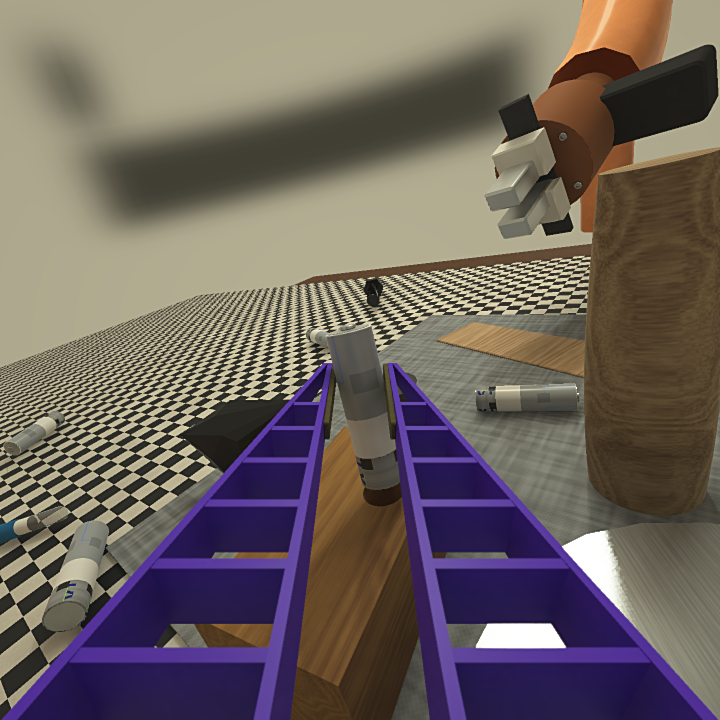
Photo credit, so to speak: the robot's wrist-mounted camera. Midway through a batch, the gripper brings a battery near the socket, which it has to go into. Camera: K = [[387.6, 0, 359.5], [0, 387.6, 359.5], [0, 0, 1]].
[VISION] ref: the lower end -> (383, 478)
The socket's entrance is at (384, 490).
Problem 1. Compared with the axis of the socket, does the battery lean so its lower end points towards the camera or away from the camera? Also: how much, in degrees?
towards, 12°
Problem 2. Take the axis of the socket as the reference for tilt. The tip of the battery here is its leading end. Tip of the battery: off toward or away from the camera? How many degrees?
Toward, 12°
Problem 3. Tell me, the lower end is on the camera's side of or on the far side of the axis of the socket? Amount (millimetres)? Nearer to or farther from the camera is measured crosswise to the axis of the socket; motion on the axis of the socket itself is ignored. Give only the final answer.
camera's side, 3.5 mm
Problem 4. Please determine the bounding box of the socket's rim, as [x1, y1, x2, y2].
[363, 475, 405, 506]
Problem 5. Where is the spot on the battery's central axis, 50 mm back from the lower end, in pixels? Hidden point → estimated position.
(348, 329)
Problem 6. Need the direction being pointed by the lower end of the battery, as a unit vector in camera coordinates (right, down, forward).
[0.23, 0.96, 0.17]
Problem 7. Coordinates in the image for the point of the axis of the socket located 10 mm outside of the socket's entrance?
(377, 466)
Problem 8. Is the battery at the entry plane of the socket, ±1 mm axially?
no
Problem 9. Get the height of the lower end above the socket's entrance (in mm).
7.4 mm
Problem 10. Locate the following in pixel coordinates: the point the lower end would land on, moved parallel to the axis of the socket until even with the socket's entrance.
(388, 496)
